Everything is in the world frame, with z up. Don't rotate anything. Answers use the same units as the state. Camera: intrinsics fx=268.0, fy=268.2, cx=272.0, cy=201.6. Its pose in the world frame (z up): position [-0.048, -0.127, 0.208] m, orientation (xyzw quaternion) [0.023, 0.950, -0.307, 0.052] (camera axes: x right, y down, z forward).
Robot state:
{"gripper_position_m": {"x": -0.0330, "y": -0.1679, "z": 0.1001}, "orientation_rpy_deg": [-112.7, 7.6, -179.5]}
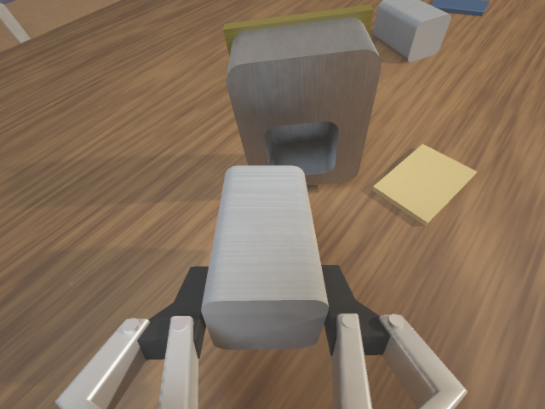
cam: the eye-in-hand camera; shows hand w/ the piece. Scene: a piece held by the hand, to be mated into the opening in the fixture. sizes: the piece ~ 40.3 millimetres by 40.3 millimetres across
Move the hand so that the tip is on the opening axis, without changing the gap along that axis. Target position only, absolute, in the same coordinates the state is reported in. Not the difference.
{"x": -0.0554, "y": -0.1679, "z": 0.0925}
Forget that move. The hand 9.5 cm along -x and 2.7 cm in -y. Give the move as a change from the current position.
{"x": -0.0950, "y": -0.0270, "z": 0.0000}
